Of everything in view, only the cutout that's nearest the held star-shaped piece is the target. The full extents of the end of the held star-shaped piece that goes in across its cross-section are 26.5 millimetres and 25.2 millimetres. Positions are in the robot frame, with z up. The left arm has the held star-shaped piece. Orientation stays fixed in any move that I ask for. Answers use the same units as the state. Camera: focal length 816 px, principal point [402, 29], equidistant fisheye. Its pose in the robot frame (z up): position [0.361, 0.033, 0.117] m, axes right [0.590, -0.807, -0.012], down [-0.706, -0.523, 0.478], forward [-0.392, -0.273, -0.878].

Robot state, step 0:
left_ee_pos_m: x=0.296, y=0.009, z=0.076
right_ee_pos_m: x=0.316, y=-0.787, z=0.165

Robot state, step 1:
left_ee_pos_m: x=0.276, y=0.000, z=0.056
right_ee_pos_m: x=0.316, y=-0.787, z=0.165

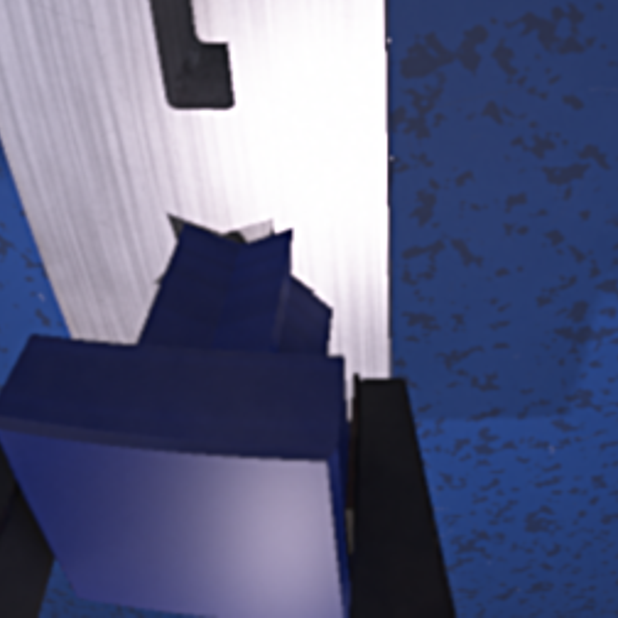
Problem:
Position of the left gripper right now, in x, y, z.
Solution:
x=0.276, y=0.000, z=0.056

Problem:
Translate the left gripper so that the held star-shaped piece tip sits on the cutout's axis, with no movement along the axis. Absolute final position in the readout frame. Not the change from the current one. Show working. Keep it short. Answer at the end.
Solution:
Now at x=0.276, y=0.000, z=0.056
Move by x=-0.004, y=0.002, z=0.000
x: 0.276 - 0.004 = 0.272
y: 0.000 + 0.002 = 0.002
z: 0.056 + 0.000 = 0.056
So: x=0.272, y=0.002, z=0.056

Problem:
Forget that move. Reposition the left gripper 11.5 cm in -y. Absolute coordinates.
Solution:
x=0.276, y=-0.115, z=0.056

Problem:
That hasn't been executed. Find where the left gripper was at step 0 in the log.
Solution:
x=0.296, y=0.009, z=0.076
